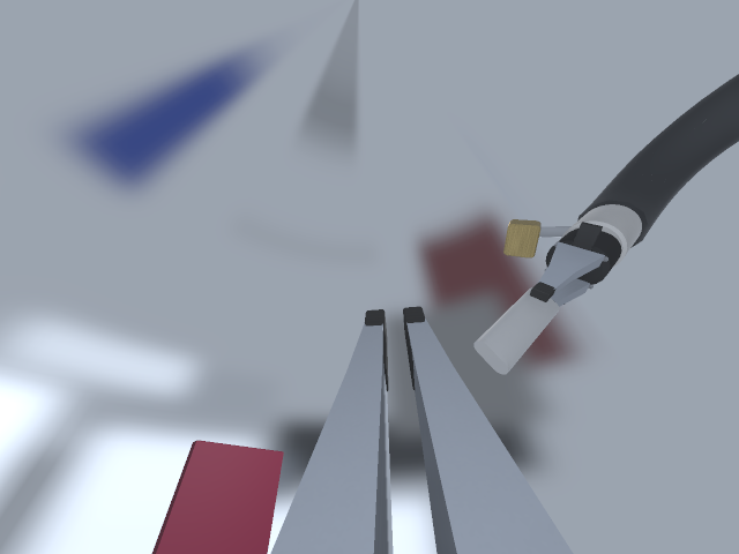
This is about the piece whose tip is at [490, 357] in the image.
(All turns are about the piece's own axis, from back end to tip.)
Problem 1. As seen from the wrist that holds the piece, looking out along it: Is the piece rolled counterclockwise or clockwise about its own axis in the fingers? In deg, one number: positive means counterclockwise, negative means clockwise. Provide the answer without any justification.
+25

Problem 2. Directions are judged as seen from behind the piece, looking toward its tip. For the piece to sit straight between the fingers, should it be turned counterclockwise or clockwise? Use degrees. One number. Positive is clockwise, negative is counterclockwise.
+25

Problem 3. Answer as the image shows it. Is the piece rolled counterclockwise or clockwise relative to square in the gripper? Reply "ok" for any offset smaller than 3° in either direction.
clockwise

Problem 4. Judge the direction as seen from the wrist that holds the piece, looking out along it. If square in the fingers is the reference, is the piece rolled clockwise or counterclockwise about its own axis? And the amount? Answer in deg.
counterclockwise, 25°
